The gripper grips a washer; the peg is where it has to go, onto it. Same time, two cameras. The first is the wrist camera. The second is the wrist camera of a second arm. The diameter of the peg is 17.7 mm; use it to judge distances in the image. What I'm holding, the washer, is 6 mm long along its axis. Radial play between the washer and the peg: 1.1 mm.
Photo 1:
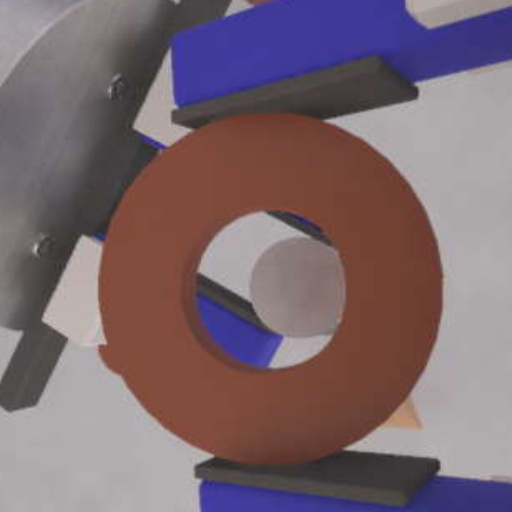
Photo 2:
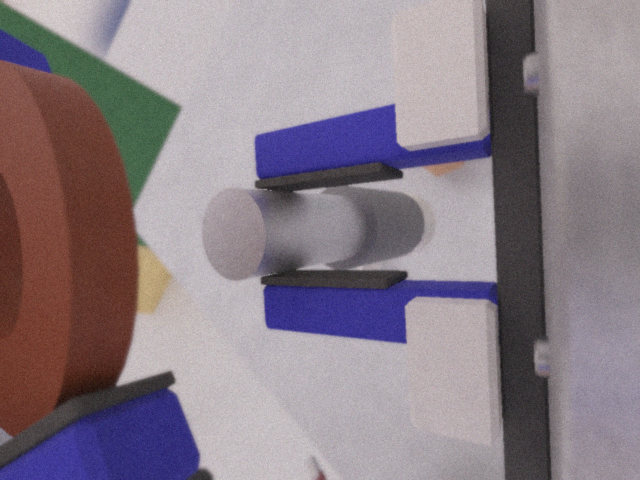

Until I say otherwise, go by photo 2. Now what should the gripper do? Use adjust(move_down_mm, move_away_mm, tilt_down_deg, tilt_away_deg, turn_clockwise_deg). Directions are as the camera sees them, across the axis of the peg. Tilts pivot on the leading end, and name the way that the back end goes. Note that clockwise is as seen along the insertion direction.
adjust(-0.3, -0.6, 0, 0, 0)
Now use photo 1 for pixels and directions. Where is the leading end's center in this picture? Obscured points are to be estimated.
(270, 289)
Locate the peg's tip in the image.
(299, 287)
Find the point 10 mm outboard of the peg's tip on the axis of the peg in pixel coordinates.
(289, 288)
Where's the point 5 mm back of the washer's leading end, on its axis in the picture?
(262, 290)
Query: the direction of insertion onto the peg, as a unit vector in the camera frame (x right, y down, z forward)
[0.20, -0.03, 0.98]
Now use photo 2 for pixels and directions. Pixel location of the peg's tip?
(231, 234)
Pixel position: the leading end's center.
(51, 248)
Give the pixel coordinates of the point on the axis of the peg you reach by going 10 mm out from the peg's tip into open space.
(185, 237)
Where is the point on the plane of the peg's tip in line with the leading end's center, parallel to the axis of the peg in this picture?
(229, 236)
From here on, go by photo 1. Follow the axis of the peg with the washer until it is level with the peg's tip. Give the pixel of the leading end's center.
(302, 287)
